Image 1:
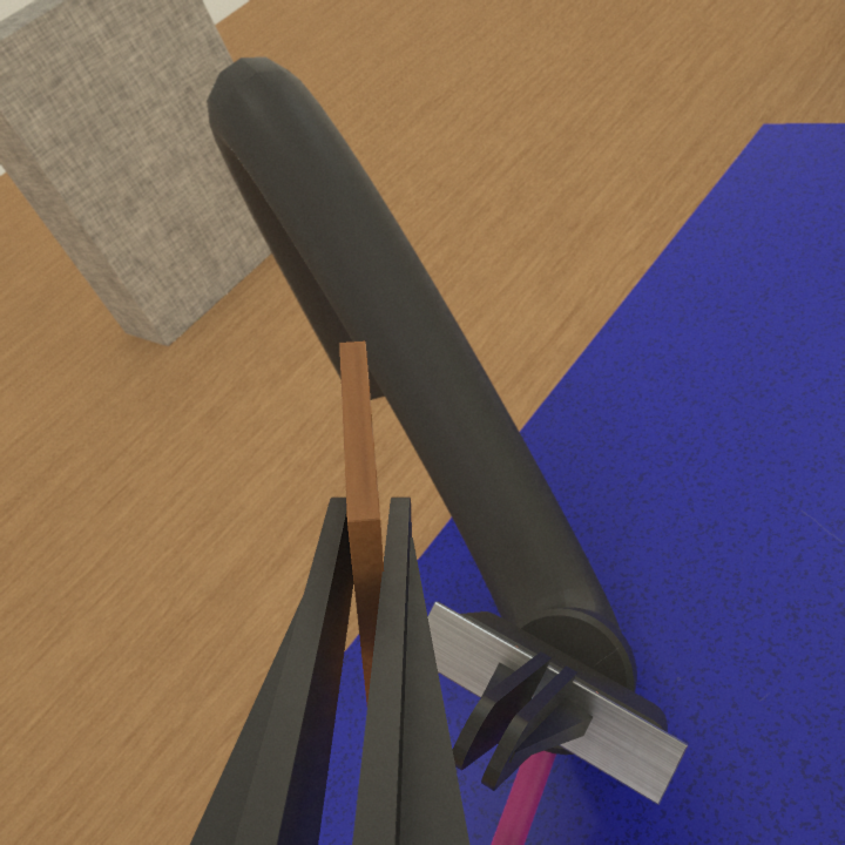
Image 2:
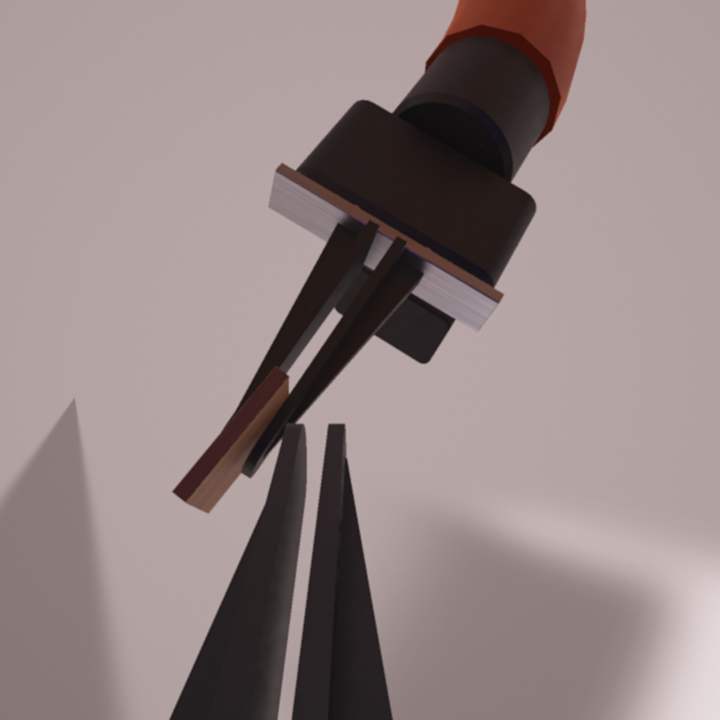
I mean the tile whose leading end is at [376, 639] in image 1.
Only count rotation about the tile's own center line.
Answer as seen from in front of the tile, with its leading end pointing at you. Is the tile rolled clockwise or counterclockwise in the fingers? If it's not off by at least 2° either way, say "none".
clockwise
